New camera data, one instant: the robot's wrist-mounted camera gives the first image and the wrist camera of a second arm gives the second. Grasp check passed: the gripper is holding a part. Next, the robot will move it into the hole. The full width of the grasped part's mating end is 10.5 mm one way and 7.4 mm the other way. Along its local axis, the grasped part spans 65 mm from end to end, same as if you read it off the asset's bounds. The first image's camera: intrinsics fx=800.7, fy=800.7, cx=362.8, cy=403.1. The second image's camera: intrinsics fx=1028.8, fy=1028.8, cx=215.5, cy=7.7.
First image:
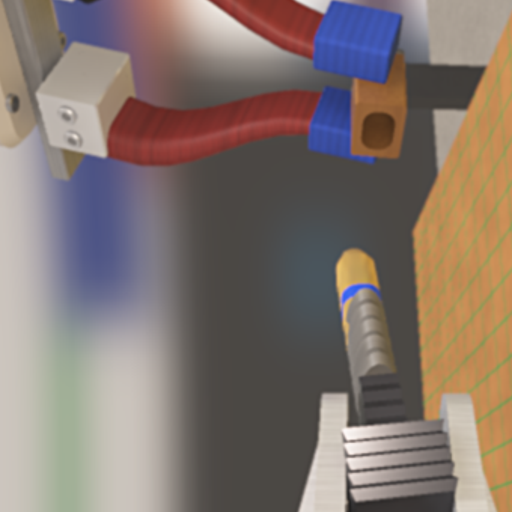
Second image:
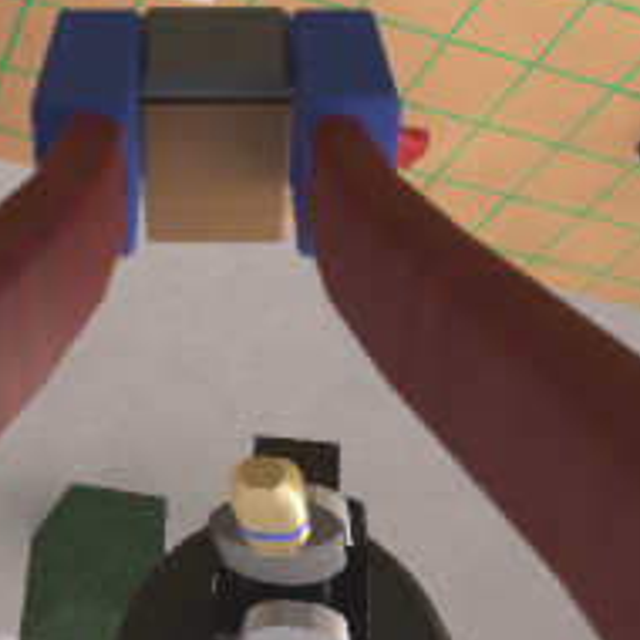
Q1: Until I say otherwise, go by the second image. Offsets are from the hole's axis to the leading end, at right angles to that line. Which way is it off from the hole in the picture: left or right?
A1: Right

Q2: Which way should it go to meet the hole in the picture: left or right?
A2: Left

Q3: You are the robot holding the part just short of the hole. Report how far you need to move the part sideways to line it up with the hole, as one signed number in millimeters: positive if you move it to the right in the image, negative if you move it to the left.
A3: -7 mm

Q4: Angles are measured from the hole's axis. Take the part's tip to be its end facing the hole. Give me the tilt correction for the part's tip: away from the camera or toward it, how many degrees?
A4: Away from the camera, 7°

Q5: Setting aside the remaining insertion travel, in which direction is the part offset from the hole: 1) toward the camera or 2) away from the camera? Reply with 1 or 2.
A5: 1

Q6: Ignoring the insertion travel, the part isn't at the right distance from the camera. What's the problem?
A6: It's too close to the camera.

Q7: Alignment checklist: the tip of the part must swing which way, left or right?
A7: right

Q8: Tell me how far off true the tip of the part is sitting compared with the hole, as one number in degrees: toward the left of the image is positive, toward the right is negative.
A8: 7°
